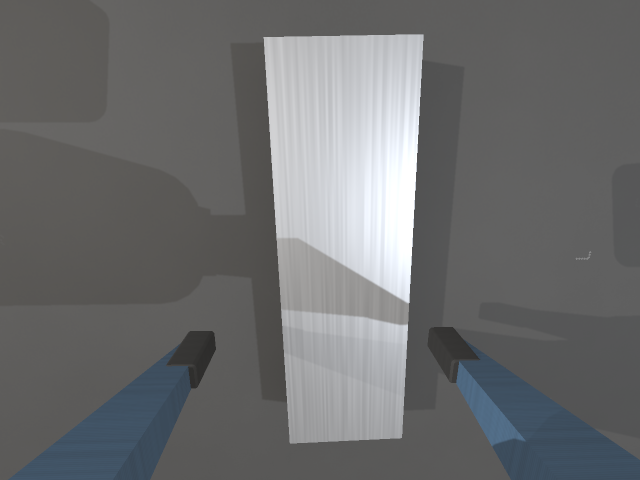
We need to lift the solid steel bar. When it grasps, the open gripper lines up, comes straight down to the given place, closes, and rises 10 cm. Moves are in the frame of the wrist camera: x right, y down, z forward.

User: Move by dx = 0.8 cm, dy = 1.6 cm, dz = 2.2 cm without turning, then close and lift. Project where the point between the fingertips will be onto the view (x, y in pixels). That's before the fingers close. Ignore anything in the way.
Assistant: (342, 363)

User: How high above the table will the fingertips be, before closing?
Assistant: 1.4 cm

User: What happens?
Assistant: It swings in the fingers, since they grip too far from its center of mass.
